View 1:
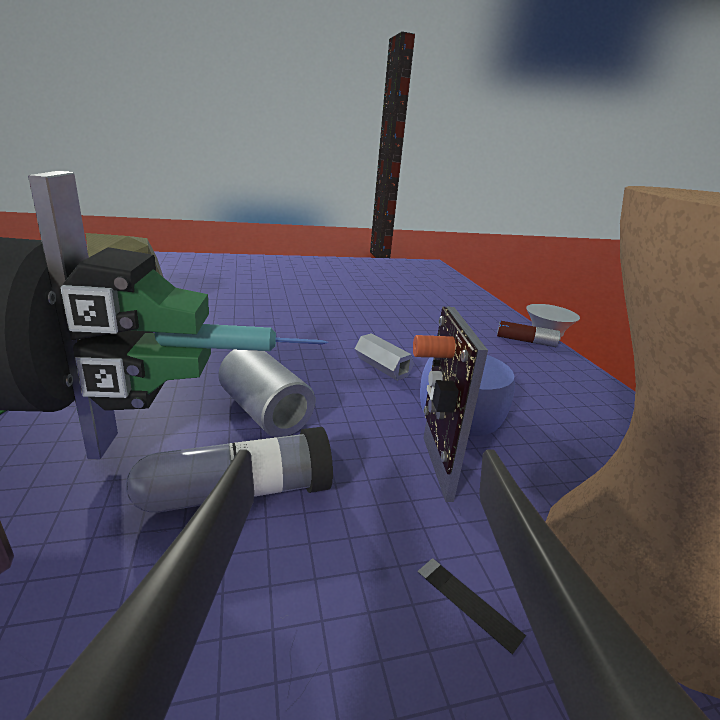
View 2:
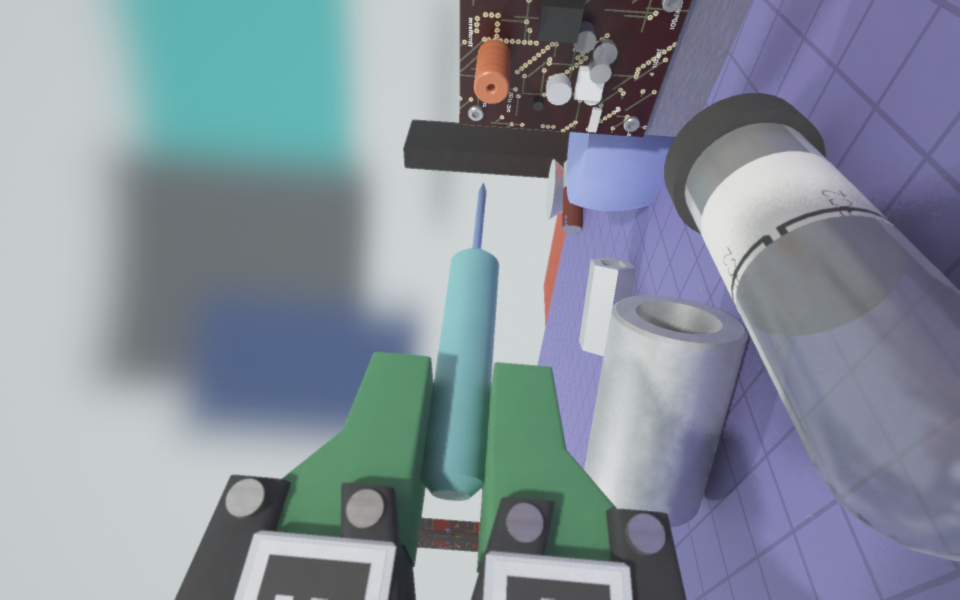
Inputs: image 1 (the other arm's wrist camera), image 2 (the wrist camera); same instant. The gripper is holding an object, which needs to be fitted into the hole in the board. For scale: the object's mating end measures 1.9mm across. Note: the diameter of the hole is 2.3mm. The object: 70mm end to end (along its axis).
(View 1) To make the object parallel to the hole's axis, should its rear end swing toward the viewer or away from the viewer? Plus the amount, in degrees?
0°
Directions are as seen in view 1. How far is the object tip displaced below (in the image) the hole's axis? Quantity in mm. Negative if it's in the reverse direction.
0
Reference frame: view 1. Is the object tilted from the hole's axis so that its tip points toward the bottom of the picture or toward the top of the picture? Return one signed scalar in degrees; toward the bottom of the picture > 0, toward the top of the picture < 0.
1
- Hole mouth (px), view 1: (415, 345)
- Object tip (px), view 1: (328, 342)
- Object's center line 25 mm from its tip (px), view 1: (269, 339)
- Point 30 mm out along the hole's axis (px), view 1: (346, 343)
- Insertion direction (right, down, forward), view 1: [0.99, 0.04, 0.13]
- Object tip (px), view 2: (483, 183)
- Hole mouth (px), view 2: (491, 88)
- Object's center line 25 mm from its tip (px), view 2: (474, 267)
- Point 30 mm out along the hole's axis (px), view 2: (485, 161)
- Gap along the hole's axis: 38 mm
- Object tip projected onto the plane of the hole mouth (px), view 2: (491, 88)
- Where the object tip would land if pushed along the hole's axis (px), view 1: (415, 346)
